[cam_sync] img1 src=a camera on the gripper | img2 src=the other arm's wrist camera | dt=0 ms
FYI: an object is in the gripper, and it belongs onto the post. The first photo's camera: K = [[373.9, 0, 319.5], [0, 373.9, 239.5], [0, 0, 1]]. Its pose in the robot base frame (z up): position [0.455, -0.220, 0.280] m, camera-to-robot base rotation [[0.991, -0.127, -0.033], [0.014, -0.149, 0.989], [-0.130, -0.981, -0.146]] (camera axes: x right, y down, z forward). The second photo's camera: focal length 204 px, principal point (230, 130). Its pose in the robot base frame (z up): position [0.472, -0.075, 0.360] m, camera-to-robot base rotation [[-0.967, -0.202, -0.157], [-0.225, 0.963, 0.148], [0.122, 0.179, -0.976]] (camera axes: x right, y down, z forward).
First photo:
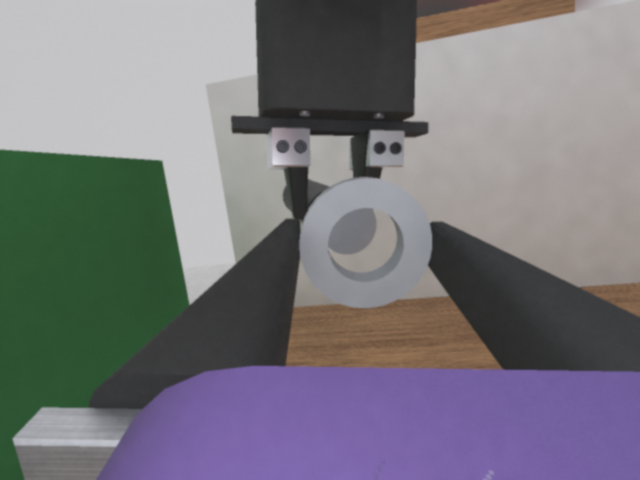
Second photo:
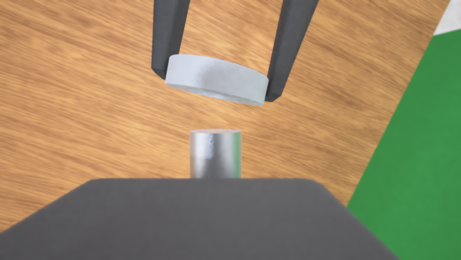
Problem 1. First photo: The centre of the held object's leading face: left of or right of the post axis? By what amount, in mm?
0 mm
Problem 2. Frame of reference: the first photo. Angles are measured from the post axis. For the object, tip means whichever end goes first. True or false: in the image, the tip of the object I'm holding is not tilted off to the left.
True
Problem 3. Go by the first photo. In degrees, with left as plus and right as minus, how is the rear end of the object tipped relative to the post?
+12°
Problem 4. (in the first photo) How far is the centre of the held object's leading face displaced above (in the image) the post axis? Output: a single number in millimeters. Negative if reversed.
-2
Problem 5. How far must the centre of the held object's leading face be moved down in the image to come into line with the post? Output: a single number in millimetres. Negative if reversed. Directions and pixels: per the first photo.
-2
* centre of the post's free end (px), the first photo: (348, 226)
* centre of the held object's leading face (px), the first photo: (361, 238)
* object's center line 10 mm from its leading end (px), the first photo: (365, 244)
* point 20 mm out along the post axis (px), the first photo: (363, 235)
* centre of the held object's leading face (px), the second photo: (215, 95)
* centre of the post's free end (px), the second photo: (215, 130)
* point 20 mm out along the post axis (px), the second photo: (215, 89)
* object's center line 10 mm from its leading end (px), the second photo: (219, 75)
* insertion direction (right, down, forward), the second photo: [0.00, 1.00, 0.08]
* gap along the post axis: 17 mm
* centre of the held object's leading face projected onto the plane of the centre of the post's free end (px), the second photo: (215, 130)
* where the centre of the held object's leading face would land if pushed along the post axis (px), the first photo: (349, 230)
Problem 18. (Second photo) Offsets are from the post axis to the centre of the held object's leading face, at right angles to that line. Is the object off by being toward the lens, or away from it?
Away from the lens, 2 mm.
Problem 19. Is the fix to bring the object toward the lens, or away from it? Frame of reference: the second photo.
Toward the lens, 2 mm.
